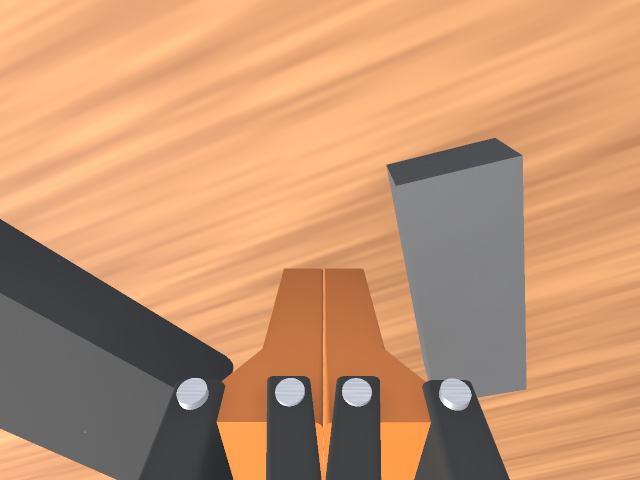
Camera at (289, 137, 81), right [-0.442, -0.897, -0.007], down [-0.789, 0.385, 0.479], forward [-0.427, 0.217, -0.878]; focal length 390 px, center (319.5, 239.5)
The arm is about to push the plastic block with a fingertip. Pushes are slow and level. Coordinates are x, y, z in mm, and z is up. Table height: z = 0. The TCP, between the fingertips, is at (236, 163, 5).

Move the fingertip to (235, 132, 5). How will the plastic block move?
It slides, and turns clockwise by about 15° (seen from above).

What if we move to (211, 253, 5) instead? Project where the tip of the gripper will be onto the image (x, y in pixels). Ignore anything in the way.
(104, 457)
